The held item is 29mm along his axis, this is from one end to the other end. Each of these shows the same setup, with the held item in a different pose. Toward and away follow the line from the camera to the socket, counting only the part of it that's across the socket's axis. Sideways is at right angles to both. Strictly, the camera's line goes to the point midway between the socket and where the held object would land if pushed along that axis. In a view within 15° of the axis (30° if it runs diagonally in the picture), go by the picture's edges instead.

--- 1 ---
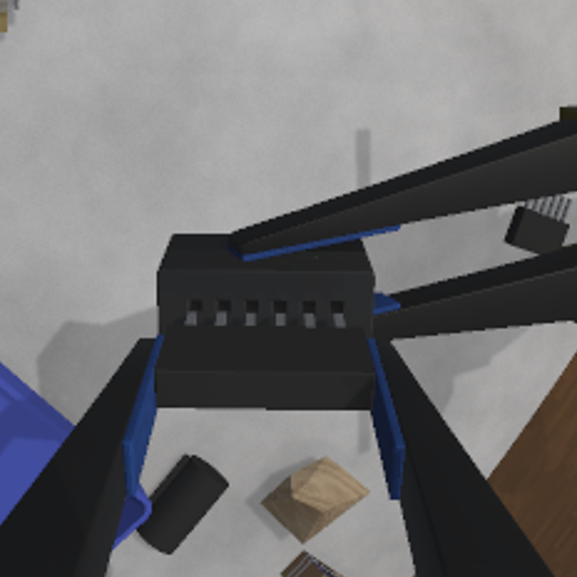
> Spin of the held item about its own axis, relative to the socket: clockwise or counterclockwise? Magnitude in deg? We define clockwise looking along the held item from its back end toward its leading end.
0°
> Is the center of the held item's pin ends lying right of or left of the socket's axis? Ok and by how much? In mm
0 mm
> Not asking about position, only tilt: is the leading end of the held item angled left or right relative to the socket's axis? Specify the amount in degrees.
0°
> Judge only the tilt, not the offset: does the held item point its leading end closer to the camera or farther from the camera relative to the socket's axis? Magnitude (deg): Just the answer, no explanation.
0°

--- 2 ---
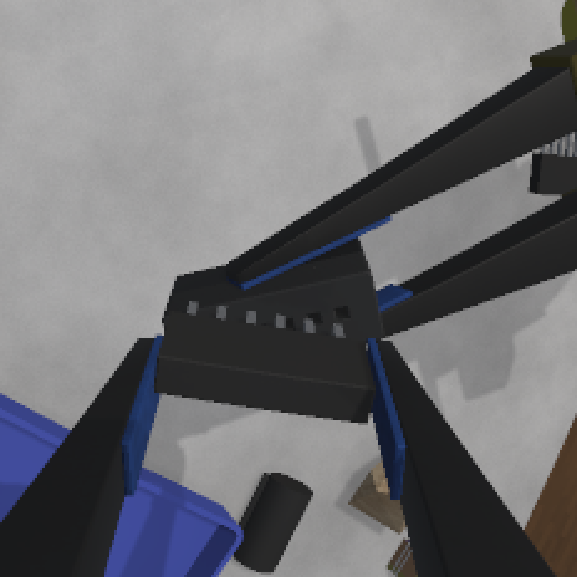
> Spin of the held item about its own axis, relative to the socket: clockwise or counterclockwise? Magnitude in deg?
Clockwise, 23°
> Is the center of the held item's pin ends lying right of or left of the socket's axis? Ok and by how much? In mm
Left, 1 mm
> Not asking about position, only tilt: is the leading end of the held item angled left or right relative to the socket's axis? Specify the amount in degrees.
0°
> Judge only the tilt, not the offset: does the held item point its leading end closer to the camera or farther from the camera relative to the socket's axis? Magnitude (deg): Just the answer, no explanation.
0°

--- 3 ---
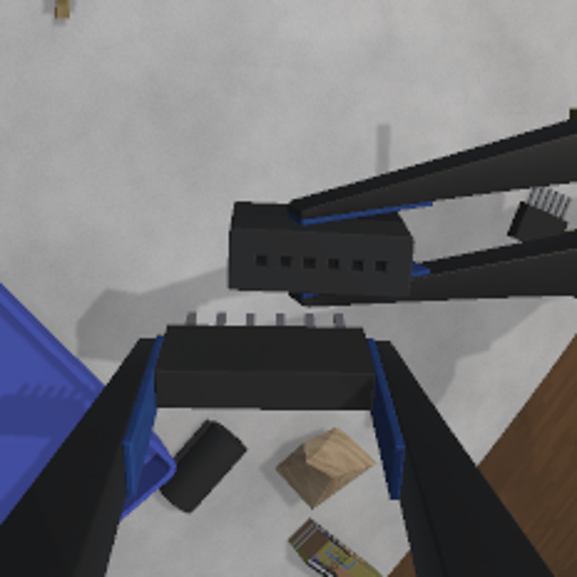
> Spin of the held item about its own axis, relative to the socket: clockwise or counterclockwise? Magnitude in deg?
Counterclockwise, 2°
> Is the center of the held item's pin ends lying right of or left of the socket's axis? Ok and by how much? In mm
Left, 11 mm
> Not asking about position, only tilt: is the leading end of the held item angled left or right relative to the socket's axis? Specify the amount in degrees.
0°
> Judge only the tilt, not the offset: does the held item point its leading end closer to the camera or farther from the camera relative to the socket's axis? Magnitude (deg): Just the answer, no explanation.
0°

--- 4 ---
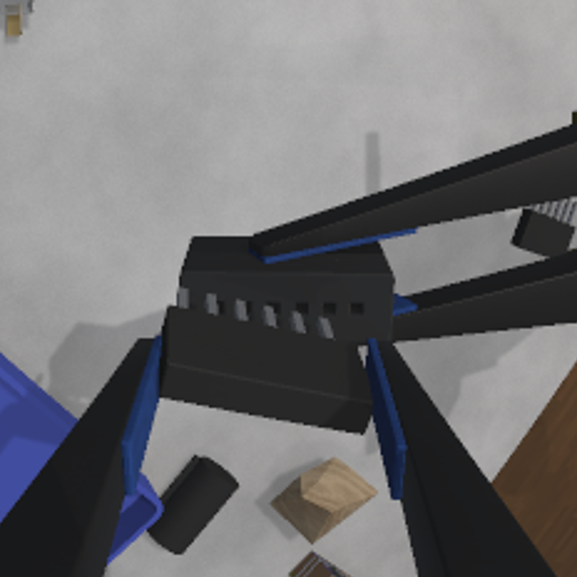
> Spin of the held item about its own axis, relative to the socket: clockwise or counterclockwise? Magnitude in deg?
Clockwise, 15°
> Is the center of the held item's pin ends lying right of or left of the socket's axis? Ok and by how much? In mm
Left, 6 mm
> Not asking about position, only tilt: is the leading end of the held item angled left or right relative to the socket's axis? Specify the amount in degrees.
Left, 6°
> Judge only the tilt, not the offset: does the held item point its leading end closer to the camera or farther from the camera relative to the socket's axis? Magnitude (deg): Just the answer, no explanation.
Closer, 7°

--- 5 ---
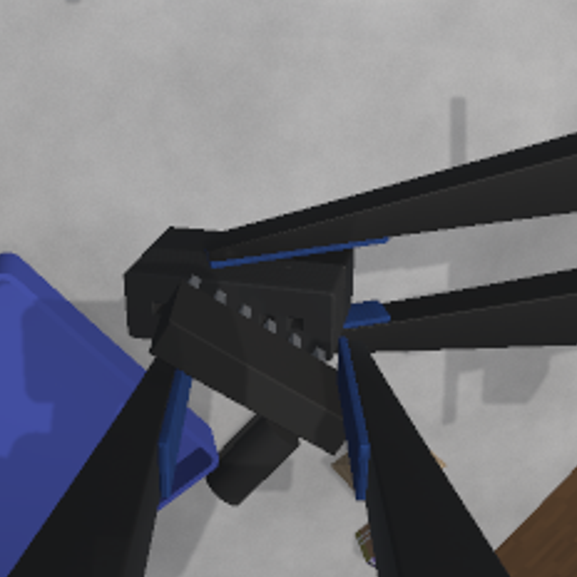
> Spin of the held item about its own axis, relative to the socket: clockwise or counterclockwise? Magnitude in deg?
Clockwise, 31°
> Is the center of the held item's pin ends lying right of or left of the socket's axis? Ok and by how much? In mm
Right, 5 mm
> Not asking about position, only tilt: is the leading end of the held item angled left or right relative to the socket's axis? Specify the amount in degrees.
Left, 9°
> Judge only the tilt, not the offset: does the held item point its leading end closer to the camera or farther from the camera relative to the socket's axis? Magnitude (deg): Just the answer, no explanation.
Farther, 11°
